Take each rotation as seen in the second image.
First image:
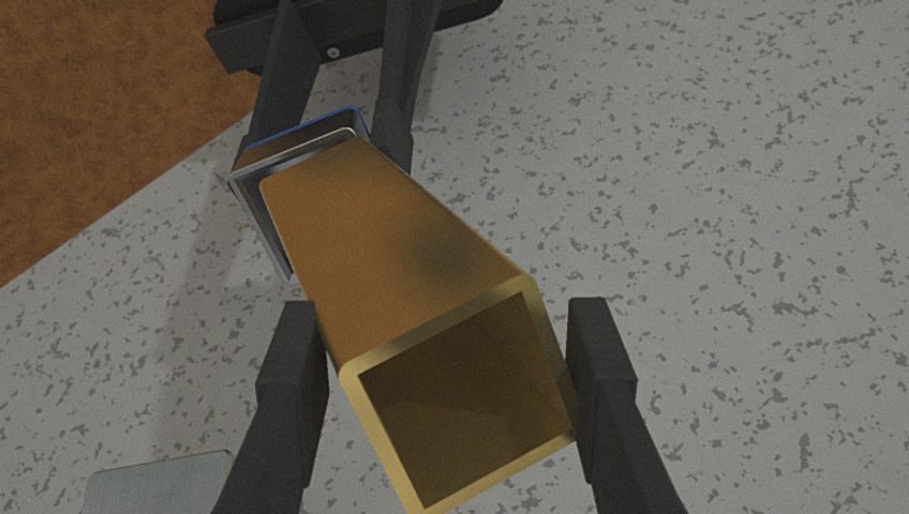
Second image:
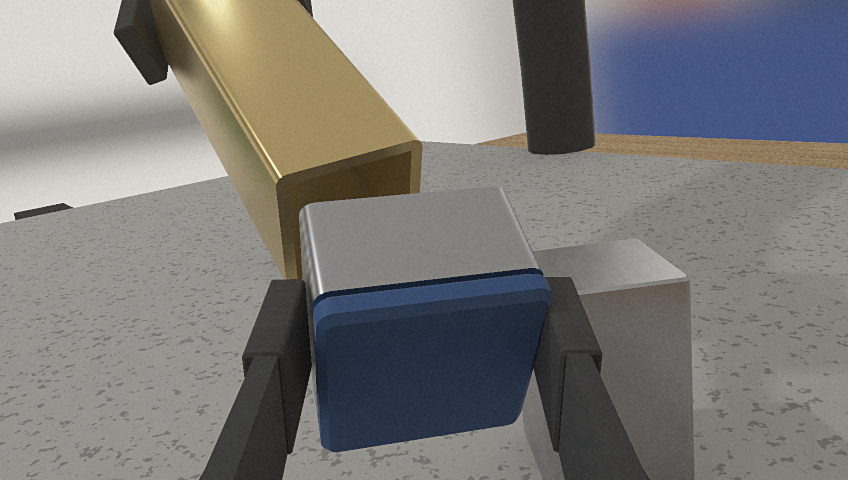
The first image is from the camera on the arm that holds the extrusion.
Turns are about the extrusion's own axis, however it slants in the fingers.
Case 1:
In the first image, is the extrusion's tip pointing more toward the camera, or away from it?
Away
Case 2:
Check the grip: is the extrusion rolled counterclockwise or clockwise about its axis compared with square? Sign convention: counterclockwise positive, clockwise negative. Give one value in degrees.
-21
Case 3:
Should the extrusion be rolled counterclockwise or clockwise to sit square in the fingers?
Counterclockwise
